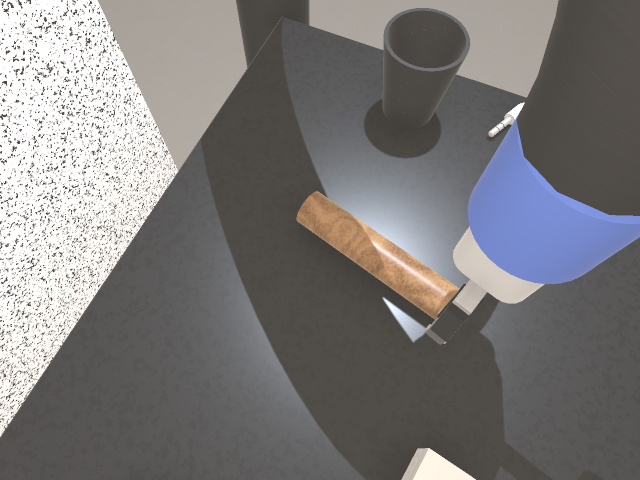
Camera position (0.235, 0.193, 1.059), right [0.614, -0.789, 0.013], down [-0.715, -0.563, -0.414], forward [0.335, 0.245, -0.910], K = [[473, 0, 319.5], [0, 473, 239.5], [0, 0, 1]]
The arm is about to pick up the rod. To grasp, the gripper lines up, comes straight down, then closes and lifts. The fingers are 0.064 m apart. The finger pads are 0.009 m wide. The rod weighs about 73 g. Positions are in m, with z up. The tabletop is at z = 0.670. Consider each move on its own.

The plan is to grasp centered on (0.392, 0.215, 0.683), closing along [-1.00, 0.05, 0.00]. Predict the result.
It's held firmly, and lifts cleanly.

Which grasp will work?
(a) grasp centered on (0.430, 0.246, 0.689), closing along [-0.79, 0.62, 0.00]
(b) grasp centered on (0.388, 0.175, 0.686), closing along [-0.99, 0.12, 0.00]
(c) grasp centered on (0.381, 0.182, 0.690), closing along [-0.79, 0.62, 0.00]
(b)

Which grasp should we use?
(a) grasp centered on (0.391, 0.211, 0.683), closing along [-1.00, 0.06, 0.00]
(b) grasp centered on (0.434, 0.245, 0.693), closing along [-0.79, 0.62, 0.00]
(a)

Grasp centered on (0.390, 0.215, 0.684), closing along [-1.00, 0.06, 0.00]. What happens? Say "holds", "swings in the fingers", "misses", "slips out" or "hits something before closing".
holds

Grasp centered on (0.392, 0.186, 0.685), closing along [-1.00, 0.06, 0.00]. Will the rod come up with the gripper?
Yes.

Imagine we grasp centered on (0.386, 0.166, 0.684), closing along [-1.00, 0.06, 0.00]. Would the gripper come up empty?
Yes.

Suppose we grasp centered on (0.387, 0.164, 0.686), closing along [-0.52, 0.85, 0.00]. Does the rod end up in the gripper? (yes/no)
no

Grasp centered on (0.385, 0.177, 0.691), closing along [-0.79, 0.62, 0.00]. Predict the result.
It slips out as the fingers close.

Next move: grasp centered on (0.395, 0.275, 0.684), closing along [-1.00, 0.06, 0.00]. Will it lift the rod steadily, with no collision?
Yes
